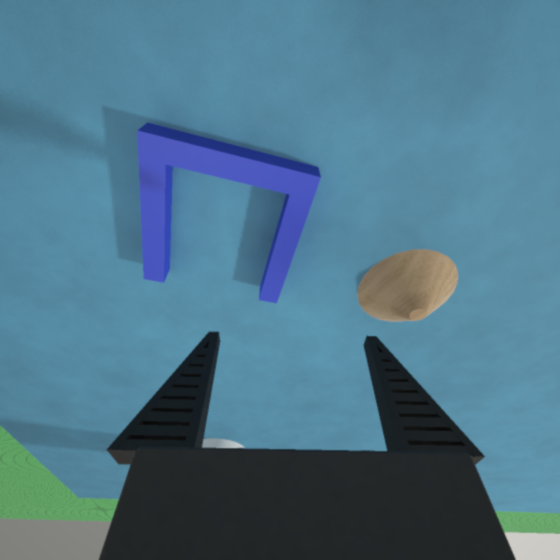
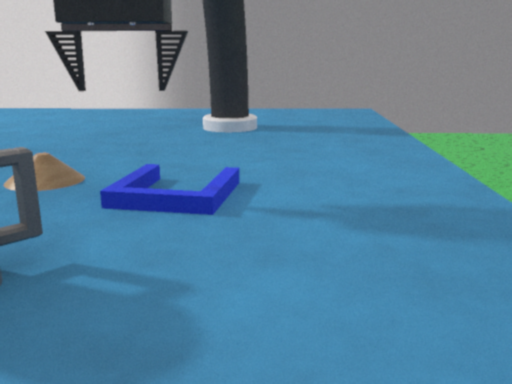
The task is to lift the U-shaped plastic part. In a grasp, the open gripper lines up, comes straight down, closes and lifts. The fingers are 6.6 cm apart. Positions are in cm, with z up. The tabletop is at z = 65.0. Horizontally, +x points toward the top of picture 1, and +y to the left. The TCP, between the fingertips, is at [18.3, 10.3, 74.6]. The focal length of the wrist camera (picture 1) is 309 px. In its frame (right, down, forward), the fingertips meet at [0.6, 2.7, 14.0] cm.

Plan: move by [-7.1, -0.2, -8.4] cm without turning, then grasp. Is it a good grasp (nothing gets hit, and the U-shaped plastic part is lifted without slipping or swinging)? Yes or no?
No

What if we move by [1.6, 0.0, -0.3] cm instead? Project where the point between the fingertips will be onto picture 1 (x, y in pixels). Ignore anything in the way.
[293, 308]

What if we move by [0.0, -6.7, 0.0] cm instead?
[440, 338]

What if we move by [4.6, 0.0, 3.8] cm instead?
[301, 343]

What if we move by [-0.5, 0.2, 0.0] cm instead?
[287, 345]
